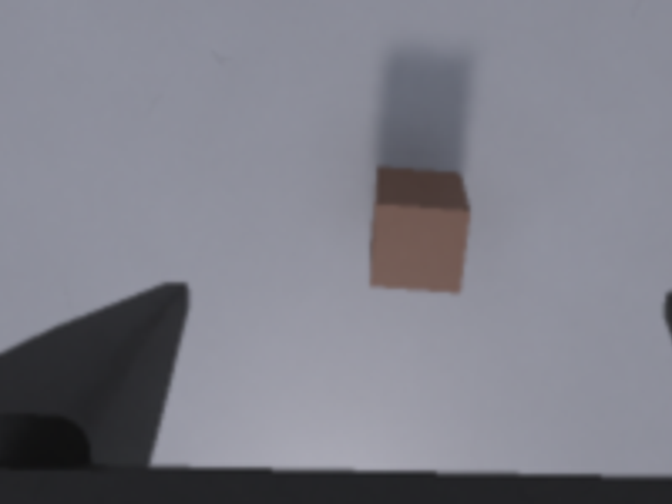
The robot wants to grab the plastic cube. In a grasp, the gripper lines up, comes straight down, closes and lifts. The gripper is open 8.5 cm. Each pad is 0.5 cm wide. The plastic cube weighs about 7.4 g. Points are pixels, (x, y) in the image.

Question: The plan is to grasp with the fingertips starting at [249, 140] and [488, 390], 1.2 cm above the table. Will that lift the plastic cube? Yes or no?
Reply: No
